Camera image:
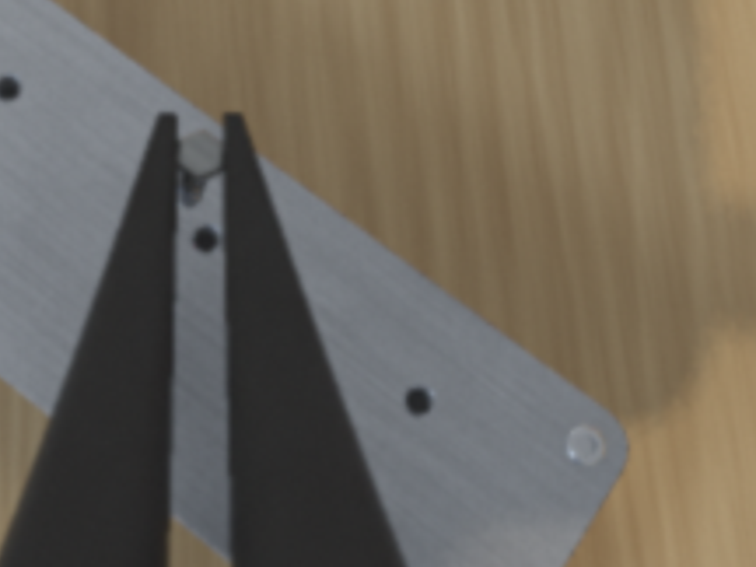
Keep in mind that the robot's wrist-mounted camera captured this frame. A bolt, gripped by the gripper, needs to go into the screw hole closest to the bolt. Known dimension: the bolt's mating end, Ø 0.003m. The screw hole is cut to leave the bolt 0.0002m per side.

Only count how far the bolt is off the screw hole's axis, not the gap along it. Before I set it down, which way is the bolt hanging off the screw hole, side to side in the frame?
Left
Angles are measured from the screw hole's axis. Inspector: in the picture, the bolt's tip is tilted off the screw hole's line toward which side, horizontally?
Left
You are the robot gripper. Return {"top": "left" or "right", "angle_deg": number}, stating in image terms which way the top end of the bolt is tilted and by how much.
{"top": "right", "angle_deg": 3.9}
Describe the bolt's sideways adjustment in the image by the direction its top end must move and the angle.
Left, 3.9°
